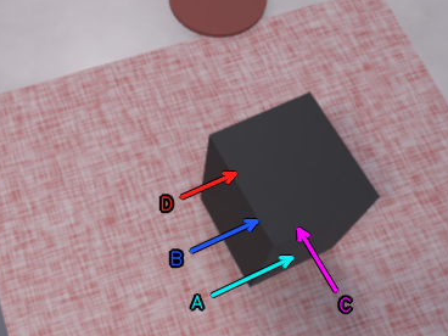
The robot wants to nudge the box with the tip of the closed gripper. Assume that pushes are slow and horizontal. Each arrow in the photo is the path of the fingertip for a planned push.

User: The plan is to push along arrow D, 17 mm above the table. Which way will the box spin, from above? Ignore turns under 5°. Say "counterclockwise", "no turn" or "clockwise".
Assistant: clockwise
